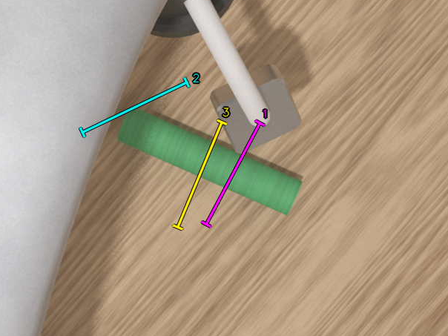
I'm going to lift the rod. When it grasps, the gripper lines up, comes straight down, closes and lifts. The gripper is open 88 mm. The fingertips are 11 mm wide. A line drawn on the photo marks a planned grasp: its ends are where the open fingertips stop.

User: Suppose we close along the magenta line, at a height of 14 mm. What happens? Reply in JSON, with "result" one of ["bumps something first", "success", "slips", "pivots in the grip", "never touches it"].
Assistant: {"result": "success"}
